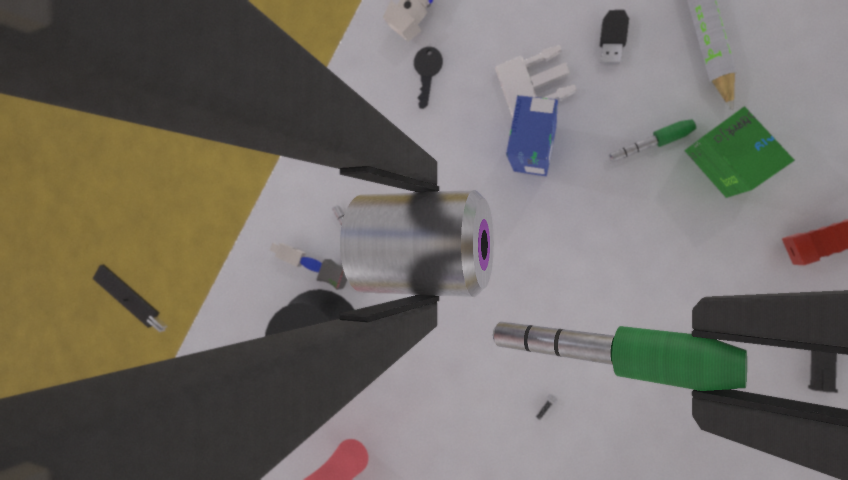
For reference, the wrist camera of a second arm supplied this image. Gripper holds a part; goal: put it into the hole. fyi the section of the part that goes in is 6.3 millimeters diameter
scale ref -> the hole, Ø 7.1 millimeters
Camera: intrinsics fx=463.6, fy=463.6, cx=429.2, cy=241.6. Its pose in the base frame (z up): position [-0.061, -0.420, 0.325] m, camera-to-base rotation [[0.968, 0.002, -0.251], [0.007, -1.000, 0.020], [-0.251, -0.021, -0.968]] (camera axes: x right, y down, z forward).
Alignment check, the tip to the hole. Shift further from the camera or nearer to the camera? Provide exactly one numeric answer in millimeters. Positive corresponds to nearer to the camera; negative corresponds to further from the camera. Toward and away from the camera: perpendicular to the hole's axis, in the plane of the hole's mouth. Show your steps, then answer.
Tip at x=497, y=333, hole at x=484, y=244
Gap along the axis ≈ 0.8 mm
Pushed straight in, it lands at x=493, y=333
Its miss has a component of 11.7 px further from the camera
Scale that way ≈ 0.89 px/mm
Offset = 11.7 / 0.89 = 13.1 mm
So: 13.1

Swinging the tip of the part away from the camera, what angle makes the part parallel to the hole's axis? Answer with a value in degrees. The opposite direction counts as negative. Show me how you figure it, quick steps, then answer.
If it were straight, the part would be seen about 79° from end-on
It's seen about 61° from end-on
Its tail end leans 79 - 61 = 18° nearer to the camera, so its tip points further from the camera
So: -18

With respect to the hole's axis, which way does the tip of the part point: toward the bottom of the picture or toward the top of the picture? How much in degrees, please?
2 degrees up

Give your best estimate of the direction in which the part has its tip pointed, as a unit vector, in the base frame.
[-0.92, 0.01, -0.39]

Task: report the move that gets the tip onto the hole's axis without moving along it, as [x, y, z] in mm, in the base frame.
[-1.0, 22.5, 11.2]
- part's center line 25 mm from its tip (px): x=596, y=347
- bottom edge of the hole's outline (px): x=483, y=259
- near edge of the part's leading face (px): x=492, y=334
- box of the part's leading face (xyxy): [492, 324, 501, 342]
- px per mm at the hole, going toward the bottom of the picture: 4.3
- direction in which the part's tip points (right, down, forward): [-0.79, 0.00, 0.61]
